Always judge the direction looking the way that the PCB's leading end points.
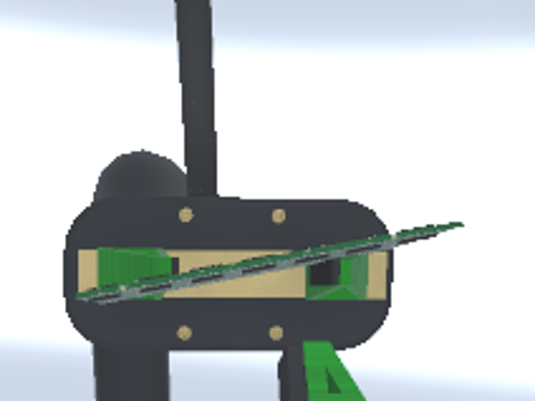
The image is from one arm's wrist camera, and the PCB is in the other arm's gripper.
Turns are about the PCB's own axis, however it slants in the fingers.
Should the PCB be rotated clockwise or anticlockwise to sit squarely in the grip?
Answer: Anticlockwise
